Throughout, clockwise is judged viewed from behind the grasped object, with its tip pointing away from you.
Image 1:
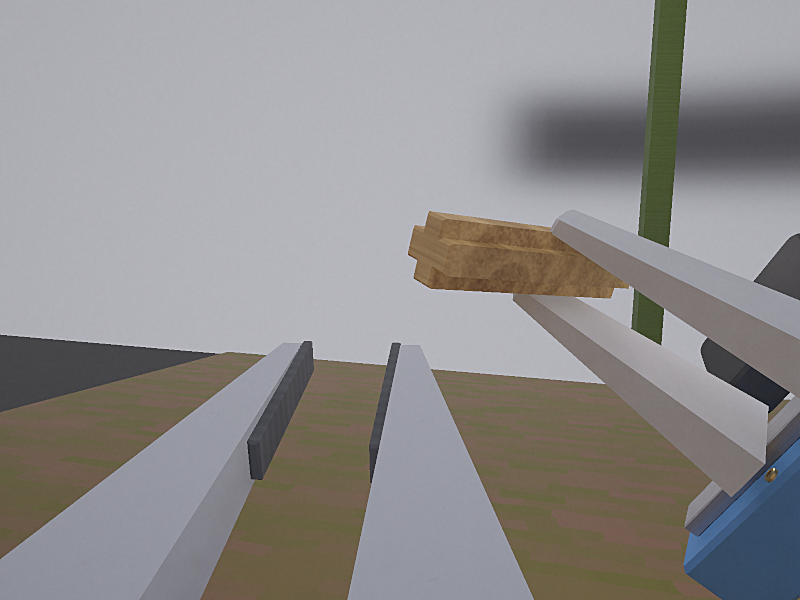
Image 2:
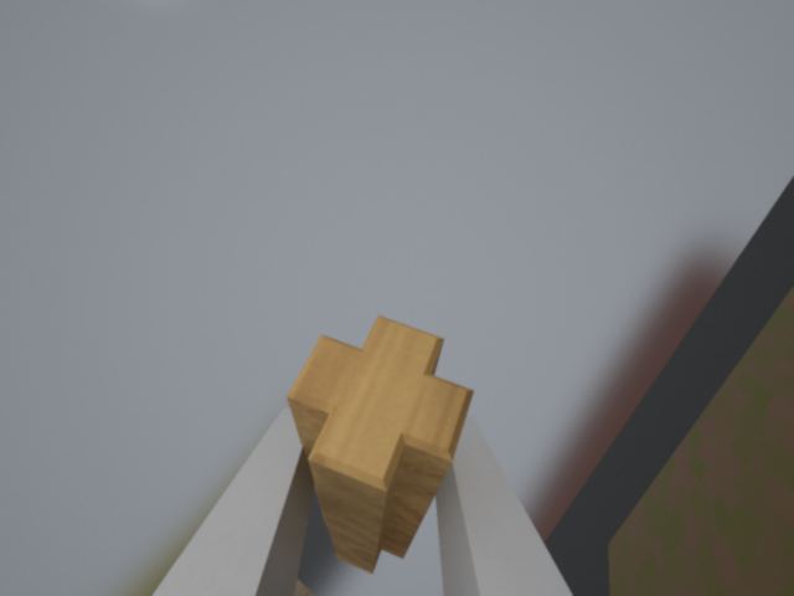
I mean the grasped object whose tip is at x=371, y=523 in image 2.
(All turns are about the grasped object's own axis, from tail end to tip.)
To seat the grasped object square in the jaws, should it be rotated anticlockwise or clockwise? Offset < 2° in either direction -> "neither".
anticlockwise
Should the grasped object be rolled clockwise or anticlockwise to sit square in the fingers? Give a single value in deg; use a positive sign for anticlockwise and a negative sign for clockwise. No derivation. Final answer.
19
